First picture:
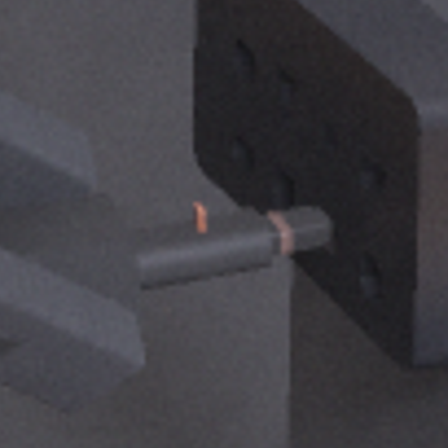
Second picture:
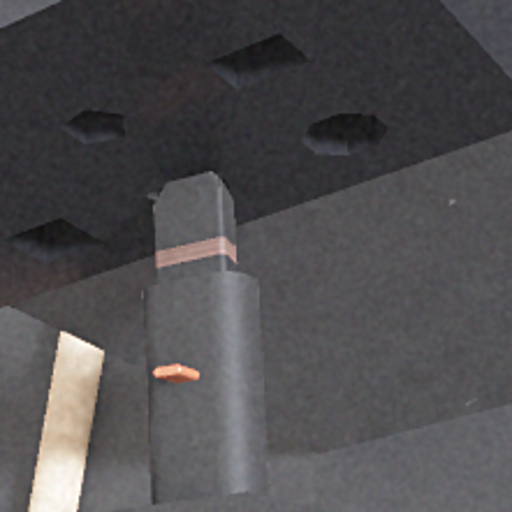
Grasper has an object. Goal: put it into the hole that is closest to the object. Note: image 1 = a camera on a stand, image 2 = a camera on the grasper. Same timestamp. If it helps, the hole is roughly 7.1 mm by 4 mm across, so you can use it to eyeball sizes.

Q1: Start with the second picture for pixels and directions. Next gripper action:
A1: Tilt the object's rear end 8° towards the camera, pivoting on its leading end. Shift the object 2.8 mm away from the camera. Then guide it straight in.
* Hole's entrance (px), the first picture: (326, 234)
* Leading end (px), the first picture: (327, 225)
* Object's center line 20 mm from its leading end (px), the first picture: (184, 251)
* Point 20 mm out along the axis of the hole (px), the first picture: (188, 253)
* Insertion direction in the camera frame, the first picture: [0.95, -0.08, 0.30]
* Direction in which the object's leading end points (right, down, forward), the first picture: [0.97, -0.15, 0.19]
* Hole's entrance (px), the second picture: (191, 190)
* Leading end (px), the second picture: (195, 181)
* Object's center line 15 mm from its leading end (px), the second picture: (203, 354)
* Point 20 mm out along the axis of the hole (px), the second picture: (209, 408)
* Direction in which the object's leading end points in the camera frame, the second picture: [-0.05, -0.98, 0.17]
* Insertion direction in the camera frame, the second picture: [-0.08, -0.95, 0.30]
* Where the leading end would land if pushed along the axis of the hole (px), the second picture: (195, 175)
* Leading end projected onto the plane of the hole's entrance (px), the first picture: (331, 224)

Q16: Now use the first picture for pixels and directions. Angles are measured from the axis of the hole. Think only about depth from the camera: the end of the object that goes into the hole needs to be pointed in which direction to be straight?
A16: Away from the camera

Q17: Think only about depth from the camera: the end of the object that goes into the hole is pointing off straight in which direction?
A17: Toward the camera
